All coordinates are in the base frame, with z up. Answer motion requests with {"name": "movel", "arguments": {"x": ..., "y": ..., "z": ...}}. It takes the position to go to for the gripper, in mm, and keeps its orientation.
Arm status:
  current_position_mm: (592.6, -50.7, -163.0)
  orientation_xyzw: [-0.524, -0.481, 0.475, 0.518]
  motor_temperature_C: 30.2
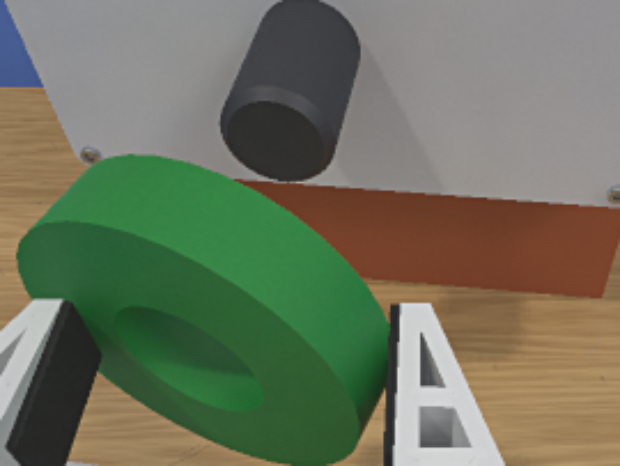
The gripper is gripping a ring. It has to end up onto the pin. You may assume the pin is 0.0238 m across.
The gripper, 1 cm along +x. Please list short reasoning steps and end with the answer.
Now at (592.6, -50.7, -163.0)
Move by (10.0, 0.0, 0.0)
x: 592.6 + 10.0 = 602.6
y: -50.7 + 0.0 = -50.7
z: -163.0 + 0.0 = -163.0
Final answer: {"name": "movel", "arguments": {"x": 602.6, "y": -50.7, "z": -163.0}}
